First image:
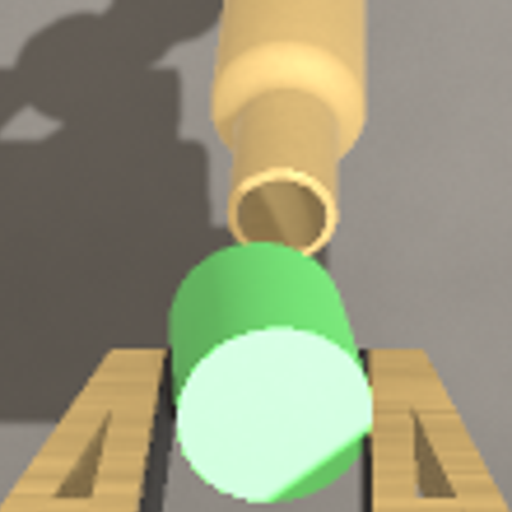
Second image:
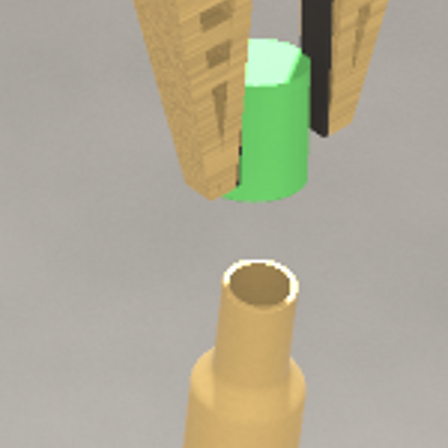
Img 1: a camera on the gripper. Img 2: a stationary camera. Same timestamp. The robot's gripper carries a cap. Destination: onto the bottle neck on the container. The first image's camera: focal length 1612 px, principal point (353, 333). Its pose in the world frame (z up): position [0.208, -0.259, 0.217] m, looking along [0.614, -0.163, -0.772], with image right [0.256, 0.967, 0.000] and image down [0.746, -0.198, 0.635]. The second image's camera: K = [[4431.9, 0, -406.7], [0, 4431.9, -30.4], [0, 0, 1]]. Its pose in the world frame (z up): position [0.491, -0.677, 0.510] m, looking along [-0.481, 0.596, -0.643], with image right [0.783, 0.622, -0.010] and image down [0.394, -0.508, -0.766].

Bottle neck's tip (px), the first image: (281, 217)
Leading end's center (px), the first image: (256, 321)
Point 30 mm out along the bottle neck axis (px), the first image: (268, 437)
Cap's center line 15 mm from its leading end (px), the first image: (273, 404)
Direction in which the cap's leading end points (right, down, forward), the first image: [-0.14, -0.42, 0.90]
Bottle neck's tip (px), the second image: (260, 284)
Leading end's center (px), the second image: (252, 178)
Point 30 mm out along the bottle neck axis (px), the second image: (280, 118)
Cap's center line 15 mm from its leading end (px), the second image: (253, 75)
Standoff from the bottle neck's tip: 18 mm
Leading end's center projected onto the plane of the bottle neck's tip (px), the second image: (240, 279)
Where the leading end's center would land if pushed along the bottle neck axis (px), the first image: (266, 195)
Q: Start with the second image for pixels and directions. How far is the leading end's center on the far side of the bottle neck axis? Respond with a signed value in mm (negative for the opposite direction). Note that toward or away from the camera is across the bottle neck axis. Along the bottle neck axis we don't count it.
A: +1
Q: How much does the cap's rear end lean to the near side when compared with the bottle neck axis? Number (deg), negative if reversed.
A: -15
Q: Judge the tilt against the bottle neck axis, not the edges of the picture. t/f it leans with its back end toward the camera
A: false
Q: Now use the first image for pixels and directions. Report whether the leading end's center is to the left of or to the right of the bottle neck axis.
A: Left
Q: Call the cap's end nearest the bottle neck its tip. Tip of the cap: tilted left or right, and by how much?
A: Left by 7°
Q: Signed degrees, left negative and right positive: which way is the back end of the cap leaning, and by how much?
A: +7°
